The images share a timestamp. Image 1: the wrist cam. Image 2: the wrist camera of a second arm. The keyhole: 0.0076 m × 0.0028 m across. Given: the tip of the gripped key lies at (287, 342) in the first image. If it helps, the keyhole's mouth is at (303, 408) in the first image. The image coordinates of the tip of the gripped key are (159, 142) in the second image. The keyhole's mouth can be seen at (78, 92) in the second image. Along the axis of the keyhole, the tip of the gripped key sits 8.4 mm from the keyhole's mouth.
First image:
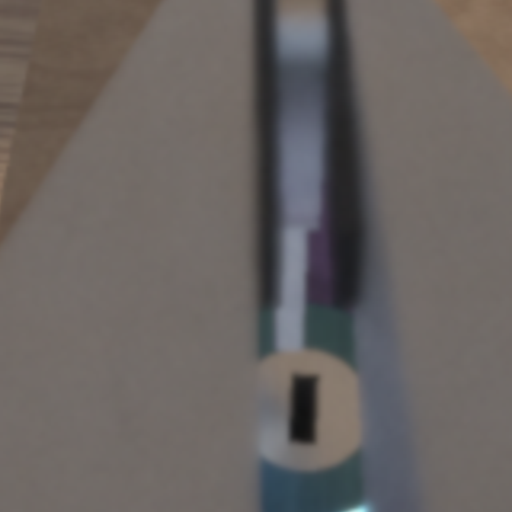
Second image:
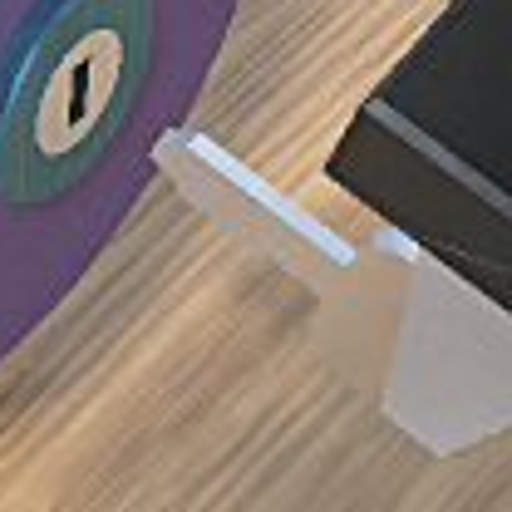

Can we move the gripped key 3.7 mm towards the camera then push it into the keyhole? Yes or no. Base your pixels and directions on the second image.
No. Swing the gripped key's back end 7° up in the image and 13° towards the camera, pivoting on its tip. Roll it 3° clockwise, as seen from its back end. Then make that move, and push it straight in.
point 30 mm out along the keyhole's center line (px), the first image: (336, 251)
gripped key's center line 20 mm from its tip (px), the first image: (292, 183)
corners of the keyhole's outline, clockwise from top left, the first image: (291, 372), (319, 375), (316, 445), (287, 443)
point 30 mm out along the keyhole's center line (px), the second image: (334, 241)
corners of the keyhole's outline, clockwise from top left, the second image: (72, 69), (90, 54), (85, 115), (67, 130)
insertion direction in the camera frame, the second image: [-0.78, -0.54, 0.32]
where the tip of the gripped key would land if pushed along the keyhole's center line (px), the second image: (91, 102)
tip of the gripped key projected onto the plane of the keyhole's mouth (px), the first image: (280, 380)

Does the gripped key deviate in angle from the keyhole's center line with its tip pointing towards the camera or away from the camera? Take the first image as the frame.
towards

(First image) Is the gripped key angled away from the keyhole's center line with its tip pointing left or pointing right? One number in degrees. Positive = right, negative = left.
6

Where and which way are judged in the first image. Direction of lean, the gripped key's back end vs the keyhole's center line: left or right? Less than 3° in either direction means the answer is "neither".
left

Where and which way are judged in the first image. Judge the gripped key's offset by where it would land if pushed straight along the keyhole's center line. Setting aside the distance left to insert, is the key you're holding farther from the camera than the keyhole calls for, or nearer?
Farther
